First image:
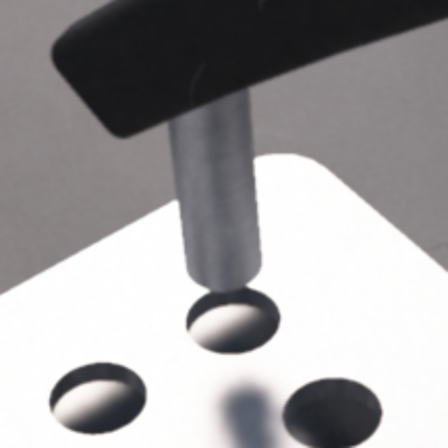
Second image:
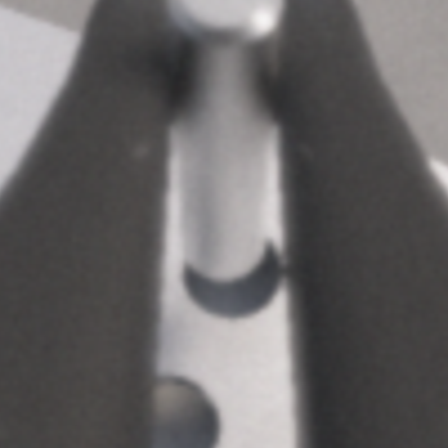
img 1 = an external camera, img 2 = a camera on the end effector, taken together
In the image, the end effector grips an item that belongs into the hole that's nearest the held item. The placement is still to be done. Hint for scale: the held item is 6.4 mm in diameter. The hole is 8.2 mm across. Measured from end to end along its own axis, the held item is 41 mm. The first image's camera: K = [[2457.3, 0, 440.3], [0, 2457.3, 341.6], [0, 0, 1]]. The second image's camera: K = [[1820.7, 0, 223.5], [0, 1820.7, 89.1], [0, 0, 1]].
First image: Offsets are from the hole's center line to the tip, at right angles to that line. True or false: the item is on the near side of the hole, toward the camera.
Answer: True
